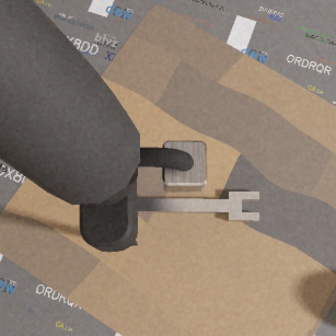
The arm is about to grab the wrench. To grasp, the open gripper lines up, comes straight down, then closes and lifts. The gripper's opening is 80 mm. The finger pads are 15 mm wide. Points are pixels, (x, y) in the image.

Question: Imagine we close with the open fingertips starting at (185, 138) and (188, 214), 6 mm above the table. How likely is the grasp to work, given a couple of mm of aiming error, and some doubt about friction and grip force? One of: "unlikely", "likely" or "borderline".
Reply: borderline
